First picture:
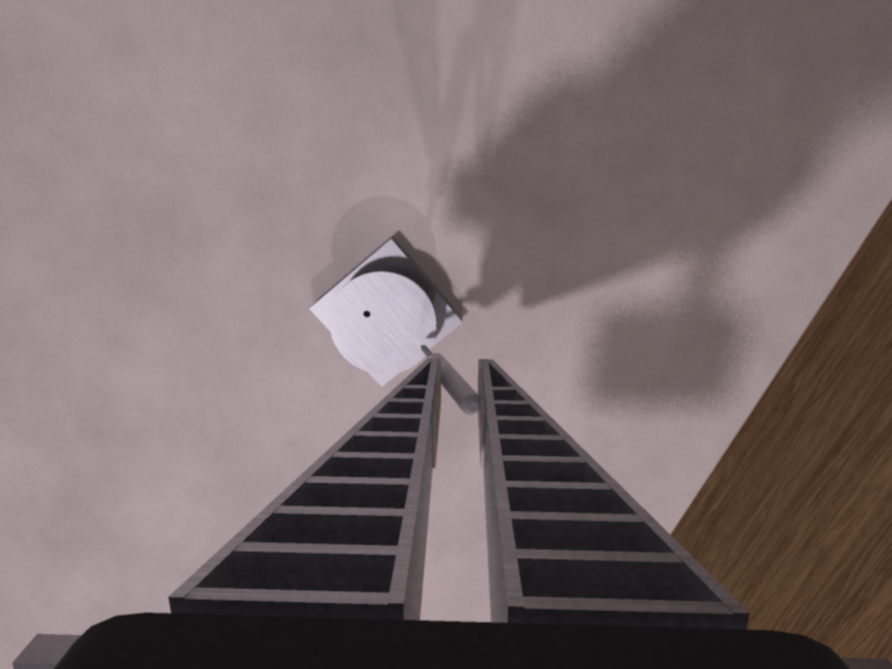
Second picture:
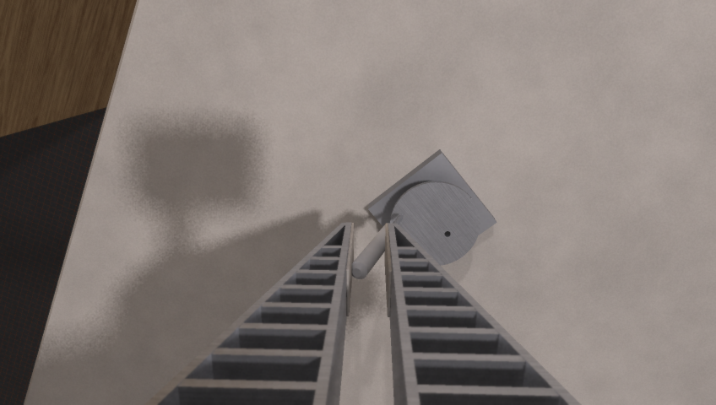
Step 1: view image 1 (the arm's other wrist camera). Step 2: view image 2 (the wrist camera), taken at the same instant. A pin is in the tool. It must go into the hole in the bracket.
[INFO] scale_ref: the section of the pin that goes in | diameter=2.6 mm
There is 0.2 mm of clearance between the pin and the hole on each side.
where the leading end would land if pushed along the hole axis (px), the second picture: (402, 211)
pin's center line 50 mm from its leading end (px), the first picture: (460, 391)
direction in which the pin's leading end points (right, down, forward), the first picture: [-0.29, -0.28, 0.92]
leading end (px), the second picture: (402, 214)
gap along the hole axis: 0.52 cm
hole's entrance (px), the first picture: (366, 314)
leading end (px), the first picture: (421, 345)

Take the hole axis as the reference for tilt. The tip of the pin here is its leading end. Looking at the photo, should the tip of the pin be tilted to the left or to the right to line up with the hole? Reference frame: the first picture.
To the right.

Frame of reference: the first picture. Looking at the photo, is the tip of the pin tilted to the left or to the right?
To the left.
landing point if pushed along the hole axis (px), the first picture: (422, 341)
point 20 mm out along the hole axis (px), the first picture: (359, 328)
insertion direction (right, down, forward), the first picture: [0.01, -0.30, 0.95]
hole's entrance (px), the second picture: (447, 234)

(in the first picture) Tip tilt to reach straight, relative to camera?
6° toward the camera.
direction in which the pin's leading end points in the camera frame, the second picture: [0.34, -0.31, 0.89]
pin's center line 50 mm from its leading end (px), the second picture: (368, 258)

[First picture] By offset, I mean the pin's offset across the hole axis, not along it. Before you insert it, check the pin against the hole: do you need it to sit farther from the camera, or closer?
Closer

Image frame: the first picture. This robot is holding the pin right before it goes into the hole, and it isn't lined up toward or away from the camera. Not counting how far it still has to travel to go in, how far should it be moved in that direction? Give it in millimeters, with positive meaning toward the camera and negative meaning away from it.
+4.0 mm
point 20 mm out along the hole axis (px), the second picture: (452, 251)

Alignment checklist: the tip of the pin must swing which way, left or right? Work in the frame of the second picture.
left
